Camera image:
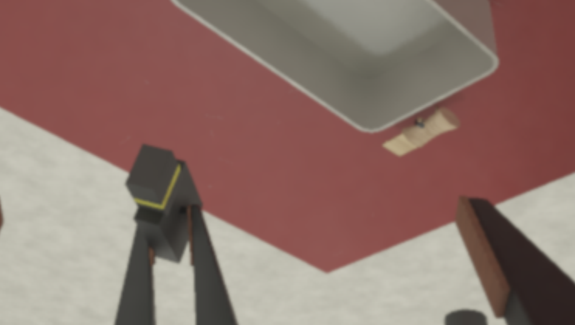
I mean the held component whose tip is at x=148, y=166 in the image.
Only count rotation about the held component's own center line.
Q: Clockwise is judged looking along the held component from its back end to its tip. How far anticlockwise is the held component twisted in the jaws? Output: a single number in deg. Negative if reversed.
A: 16.7

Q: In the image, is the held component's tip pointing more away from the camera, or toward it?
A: Toward
